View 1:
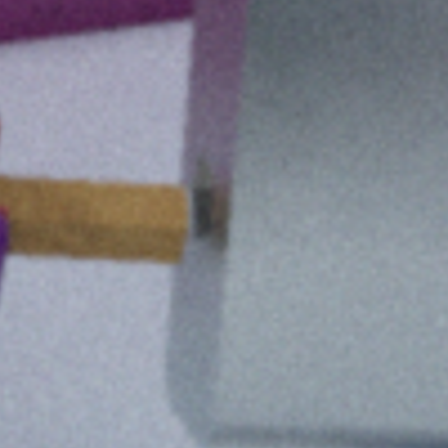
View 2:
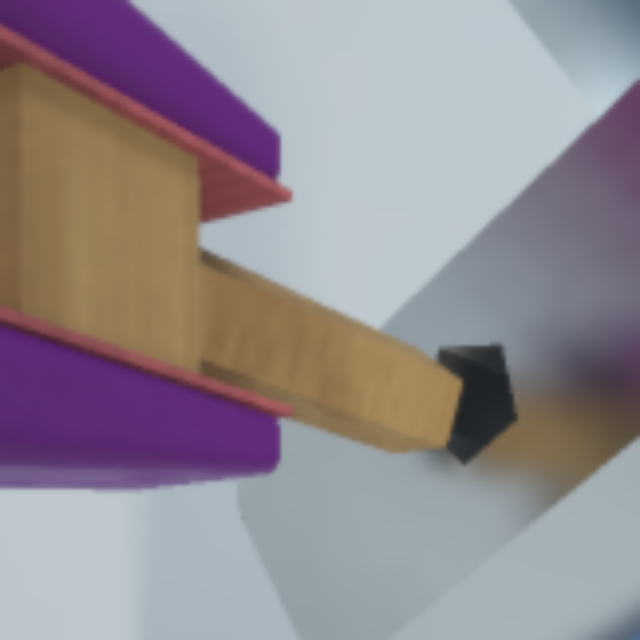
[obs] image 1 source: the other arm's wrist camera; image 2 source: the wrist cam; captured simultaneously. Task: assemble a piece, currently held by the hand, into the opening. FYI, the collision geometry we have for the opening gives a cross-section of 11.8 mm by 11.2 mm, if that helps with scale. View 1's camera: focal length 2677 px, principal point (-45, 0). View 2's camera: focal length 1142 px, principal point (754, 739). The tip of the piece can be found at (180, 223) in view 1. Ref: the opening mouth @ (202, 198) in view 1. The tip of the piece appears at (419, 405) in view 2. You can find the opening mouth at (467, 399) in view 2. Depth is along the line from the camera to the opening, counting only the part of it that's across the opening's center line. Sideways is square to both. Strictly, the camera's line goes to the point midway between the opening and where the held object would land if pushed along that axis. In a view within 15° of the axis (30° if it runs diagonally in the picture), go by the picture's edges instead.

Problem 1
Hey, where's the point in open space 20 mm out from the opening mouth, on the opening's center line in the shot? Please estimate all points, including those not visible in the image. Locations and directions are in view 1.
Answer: (46, 193)

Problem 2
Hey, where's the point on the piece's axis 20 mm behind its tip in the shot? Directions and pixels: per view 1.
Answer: (24, 214)

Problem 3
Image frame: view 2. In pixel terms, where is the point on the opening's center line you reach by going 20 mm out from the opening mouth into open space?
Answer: (307, 339)

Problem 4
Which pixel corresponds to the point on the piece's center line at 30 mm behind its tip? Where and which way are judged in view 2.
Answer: (133, 291)

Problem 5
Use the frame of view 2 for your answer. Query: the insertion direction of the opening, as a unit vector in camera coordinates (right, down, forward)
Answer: [0.40, -0.04, 0.92]

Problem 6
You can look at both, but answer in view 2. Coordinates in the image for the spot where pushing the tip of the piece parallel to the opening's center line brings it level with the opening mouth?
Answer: (434, 410)

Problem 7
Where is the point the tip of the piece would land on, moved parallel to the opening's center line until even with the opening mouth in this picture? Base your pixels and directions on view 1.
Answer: (197, 223)

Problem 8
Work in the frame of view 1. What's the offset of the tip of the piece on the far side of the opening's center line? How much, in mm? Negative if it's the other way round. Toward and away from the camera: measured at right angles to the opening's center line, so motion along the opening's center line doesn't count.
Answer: 2

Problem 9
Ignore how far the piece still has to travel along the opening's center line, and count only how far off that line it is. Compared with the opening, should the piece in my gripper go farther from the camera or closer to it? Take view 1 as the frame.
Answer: It should go closer to the camera.

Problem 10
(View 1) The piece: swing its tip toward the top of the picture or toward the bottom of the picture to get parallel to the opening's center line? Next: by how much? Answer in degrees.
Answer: Up, 1°

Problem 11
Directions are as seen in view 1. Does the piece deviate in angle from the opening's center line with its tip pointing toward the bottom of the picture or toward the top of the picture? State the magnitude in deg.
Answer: Down, 1°

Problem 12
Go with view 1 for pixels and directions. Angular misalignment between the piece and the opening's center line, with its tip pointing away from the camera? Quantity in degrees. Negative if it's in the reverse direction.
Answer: -2

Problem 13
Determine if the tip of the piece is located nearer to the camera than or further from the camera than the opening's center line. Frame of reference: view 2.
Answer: Further

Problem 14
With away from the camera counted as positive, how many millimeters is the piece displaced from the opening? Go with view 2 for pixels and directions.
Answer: 3 mm
